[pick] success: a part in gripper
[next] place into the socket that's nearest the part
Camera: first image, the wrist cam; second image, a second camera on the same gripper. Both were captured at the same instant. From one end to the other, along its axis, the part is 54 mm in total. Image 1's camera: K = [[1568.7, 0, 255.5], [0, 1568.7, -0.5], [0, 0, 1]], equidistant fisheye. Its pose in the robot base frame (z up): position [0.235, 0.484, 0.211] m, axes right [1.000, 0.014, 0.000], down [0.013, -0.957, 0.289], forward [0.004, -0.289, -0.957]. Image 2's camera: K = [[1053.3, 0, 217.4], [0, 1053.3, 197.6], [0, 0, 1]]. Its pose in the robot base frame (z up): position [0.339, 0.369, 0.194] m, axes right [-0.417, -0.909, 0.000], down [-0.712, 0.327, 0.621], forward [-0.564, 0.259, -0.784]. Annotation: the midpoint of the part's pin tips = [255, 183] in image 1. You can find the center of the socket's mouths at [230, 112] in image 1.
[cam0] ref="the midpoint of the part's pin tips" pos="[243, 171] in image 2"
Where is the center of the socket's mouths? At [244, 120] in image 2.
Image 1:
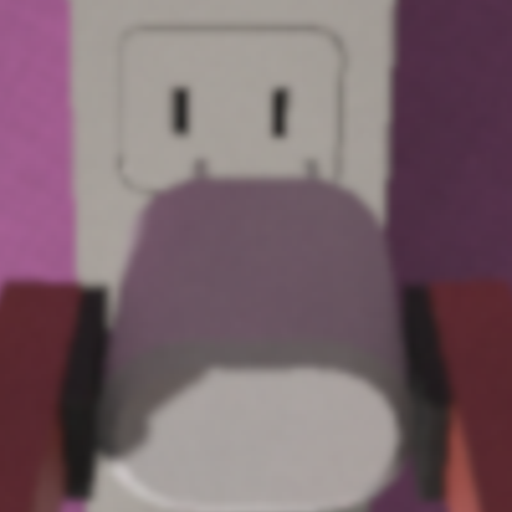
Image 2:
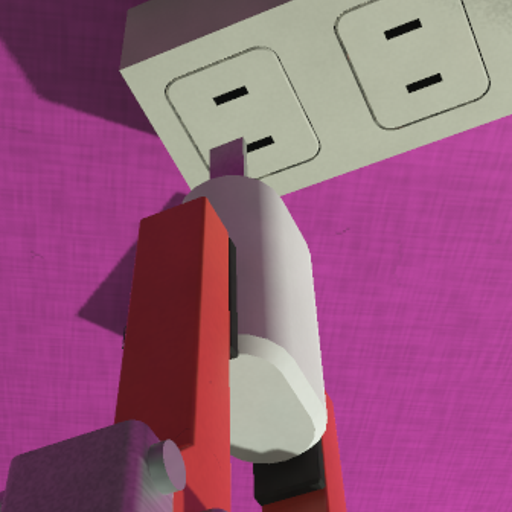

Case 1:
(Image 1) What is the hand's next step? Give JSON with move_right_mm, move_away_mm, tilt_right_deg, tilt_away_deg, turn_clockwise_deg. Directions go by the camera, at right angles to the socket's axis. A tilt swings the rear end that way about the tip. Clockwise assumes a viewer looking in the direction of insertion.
{"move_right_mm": -3.3, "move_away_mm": -0.8, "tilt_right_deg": 0, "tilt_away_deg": 0, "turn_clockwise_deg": 1}
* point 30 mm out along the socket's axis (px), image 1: [226, 209]
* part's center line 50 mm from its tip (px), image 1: [255, 412]
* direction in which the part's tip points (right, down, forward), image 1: [0.00, -0.29, 0.96]
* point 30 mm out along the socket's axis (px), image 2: [247, 219]
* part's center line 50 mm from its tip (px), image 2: [250, 386]
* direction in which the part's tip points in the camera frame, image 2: [0.00, -0.62, 0.78]
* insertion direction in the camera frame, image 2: [0.00, -0.62, 0.78]
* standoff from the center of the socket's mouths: 20.7 mm
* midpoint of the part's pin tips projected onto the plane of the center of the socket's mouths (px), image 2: [241, 106]
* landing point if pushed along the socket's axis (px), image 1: [255, 118]
